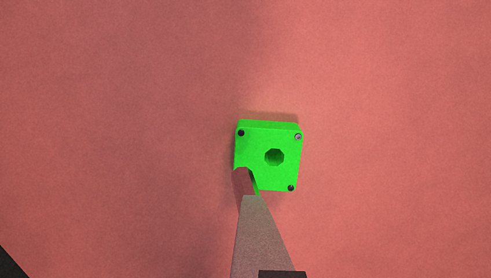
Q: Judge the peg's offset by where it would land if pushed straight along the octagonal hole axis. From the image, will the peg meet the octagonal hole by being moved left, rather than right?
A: No
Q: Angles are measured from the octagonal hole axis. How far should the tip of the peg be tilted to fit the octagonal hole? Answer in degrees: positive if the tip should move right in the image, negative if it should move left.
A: +11°
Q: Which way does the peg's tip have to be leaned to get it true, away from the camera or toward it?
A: Away
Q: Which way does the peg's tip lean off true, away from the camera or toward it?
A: Toward
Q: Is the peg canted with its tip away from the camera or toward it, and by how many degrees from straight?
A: Tip toward the camera, 11°
